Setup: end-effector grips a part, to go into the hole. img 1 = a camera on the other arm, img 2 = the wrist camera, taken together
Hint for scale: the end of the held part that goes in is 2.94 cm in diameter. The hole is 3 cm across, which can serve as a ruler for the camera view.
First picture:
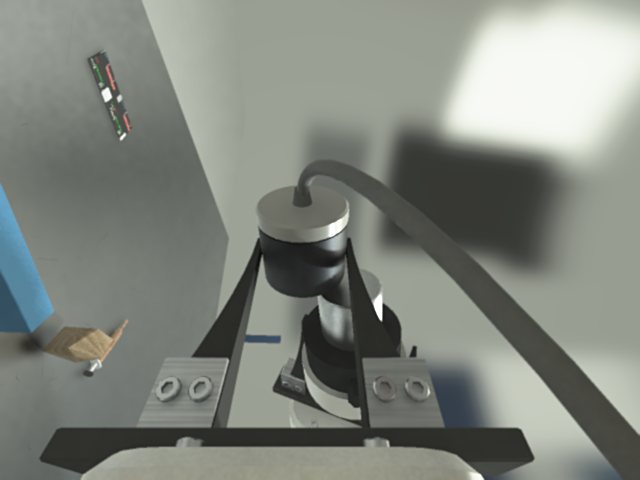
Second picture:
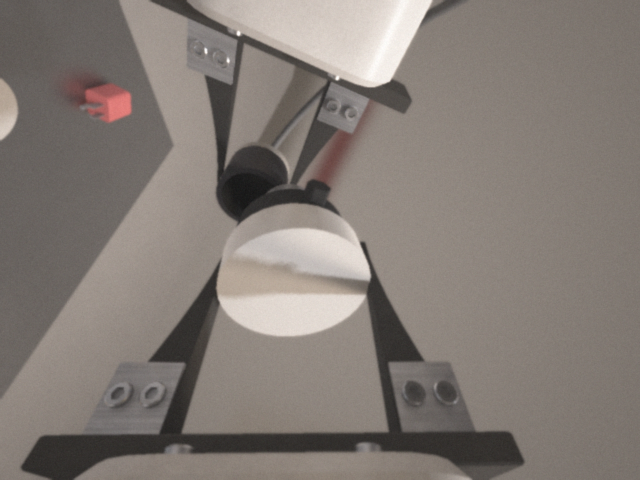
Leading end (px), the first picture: x=349, y=285
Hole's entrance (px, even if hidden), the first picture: x=305, y=268
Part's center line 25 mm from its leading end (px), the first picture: x=351, y=325
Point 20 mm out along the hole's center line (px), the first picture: x=306, y=299
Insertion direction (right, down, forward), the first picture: [0.00, -0.82, -0.57]
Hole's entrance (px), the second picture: x=250, y=199
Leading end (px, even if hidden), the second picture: x=288, y=208
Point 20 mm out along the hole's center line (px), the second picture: x=243, y=221
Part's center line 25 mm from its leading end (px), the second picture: x=291, y=237
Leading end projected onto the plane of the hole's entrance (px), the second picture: x=289, y=203
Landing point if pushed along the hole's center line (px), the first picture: x=349, y=275

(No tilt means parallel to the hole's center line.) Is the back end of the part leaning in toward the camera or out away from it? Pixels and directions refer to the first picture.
toward

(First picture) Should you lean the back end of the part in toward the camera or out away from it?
away

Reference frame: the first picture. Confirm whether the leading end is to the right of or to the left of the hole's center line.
Right

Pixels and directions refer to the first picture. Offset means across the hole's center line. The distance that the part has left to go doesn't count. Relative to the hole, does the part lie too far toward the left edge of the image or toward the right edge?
It lies too far toward the right edge.

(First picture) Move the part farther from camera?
Yes

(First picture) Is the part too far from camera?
No
